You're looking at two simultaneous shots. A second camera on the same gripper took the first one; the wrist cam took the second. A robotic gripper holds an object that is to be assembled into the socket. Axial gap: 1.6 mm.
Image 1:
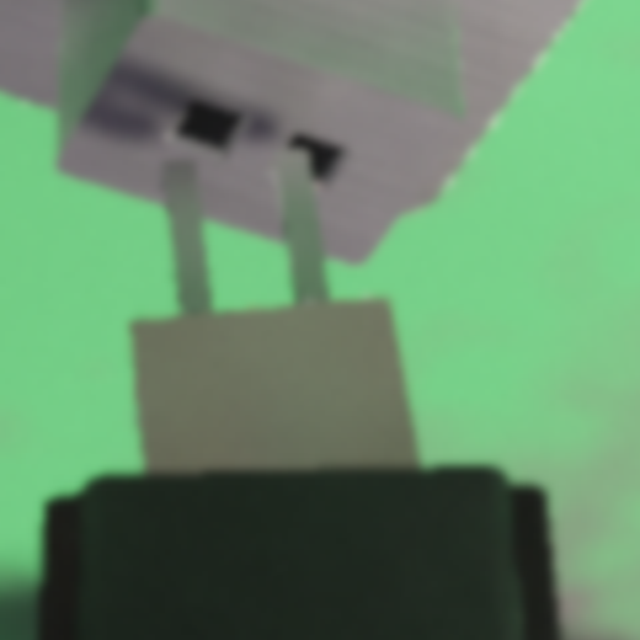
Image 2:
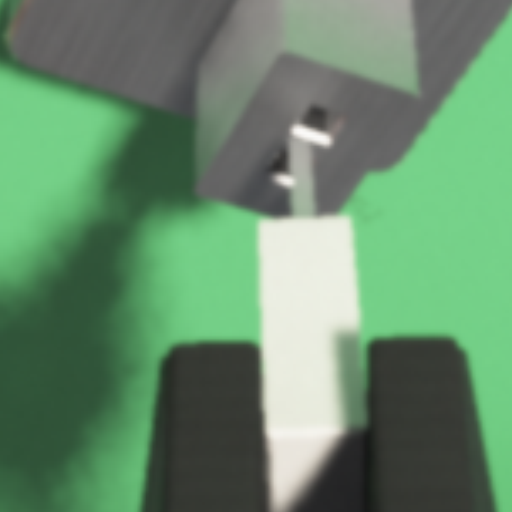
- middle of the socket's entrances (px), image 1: (258, 146)
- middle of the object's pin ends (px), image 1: (234, 166)
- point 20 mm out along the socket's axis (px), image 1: (265, 488)
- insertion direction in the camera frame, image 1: [-0.01, -0.72, 0.69]
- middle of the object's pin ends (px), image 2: (300, 173)
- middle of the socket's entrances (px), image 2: (304, 146)
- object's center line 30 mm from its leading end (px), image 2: (318, 492)
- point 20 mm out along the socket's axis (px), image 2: (309, 362)
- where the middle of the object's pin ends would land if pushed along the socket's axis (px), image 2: (300, 157)
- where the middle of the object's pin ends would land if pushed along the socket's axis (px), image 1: (234, 141)
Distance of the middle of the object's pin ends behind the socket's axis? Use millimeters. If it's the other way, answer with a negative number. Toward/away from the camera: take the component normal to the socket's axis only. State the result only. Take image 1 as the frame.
-0.3
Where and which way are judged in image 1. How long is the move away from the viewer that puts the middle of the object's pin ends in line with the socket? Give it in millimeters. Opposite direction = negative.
0.3
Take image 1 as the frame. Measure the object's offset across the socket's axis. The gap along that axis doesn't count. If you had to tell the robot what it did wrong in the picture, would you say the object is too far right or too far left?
I'd say it's too far left.
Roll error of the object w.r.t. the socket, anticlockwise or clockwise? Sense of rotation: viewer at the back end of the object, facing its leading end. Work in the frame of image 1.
anticlockwise
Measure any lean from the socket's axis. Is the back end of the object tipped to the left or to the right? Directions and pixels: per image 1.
right
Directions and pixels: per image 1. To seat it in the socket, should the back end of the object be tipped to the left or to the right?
left
